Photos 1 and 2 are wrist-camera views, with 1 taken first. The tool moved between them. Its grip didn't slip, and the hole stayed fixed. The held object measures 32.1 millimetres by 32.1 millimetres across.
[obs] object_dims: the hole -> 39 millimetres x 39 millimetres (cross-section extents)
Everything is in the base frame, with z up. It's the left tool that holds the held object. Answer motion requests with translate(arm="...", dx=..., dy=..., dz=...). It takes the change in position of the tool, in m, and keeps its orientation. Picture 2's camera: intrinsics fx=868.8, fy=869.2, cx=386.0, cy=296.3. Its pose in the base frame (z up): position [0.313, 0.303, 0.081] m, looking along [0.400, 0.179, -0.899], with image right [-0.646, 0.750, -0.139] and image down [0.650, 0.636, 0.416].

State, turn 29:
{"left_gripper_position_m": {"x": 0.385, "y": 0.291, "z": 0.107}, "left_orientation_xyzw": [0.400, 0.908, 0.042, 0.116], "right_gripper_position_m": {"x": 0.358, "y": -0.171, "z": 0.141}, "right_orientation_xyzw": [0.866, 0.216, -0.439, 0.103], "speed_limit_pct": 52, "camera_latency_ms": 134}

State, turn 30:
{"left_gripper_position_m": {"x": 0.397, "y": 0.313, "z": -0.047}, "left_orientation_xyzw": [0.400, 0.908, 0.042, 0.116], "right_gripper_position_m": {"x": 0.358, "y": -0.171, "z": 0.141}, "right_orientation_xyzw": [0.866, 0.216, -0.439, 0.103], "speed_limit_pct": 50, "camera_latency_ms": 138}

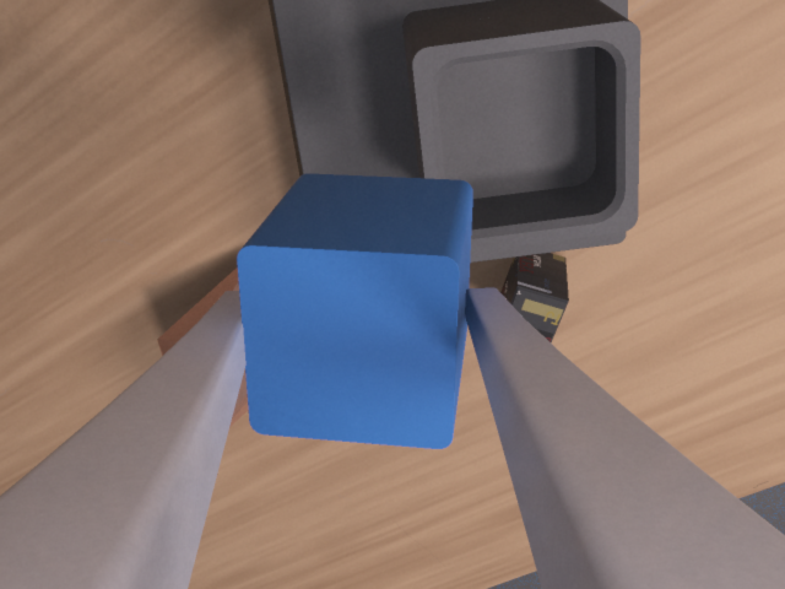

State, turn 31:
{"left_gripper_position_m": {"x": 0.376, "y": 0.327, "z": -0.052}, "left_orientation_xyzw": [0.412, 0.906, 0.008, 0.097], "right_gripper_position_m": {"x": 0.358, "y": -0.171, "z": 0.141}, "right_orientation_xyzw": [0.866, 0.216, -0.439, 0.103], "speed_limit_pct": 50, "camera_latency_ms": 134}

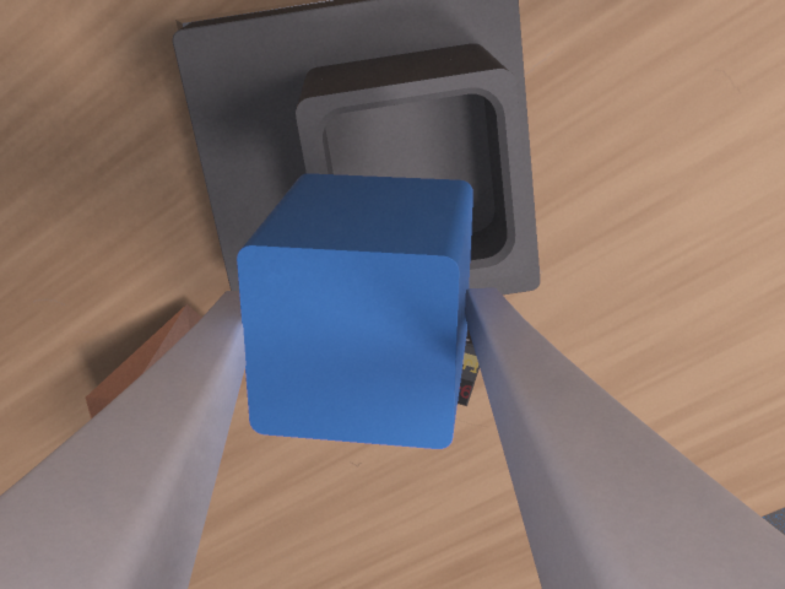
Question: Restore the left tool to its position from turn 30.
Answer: translate(arm="left", dx=0.021, dy=-0.014, dz=0.005)
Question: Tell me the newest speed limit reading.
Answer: 50%
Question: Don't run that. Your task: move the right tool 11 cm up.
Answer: translate(arm="right", dx=0.000, dy=0.000, dz=0.110)
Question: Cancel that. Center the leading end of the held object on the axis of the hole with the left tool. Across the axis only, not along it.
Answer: translate(arm="left", dx=-0.007, dy=0.006, dz=-0.002)
